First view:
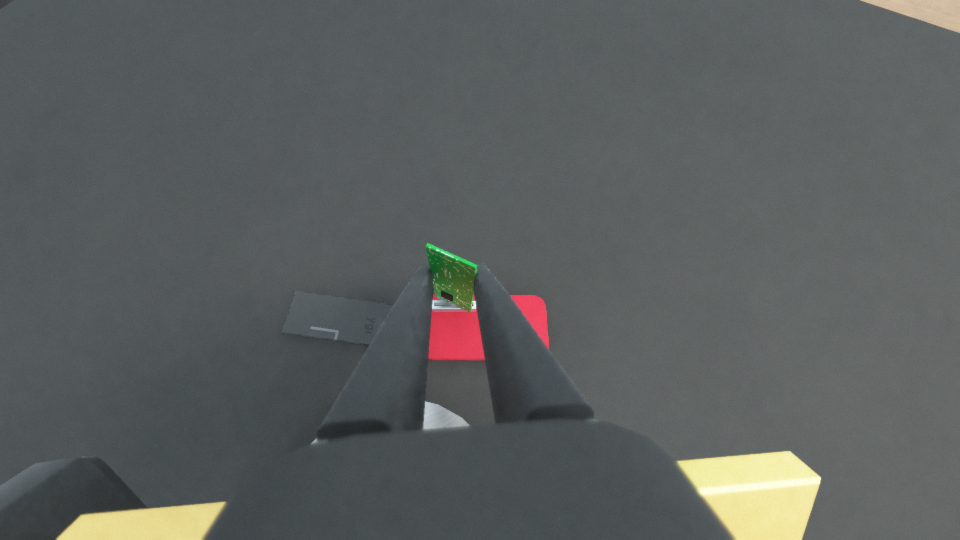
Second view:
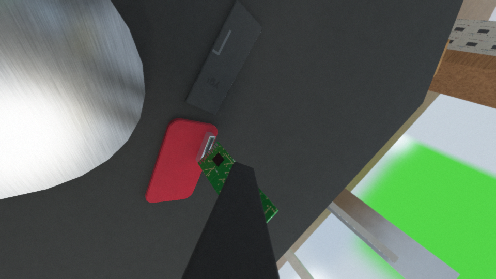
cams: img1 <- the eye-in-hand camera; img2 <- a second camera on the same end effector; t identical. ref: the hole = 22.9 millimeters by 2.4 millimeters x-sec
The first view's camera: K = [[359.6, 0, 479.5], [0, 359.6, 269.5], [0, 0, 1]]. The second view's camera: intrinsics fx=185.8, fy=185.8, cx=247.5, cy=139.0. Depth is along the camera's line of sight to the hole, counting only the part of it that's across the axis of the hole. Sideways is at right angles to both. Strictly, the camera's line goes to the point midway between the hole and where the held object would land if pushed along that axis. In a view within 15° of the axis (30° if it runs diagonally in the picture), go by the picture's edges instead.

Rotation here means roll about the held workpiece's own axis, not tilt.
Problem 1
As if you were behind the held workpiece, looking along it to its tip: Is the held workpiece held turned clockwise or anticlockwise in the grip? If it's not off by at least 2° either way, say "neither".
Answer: Clockwise

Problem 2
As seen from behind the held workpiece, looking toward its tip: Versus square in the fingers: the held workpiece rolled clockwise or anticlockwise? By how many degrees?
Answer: 29° clockwise

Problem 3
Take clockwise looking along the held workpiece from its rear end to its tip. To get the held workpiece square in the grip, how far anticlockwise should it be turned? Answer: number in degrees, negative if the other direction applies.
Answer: 29
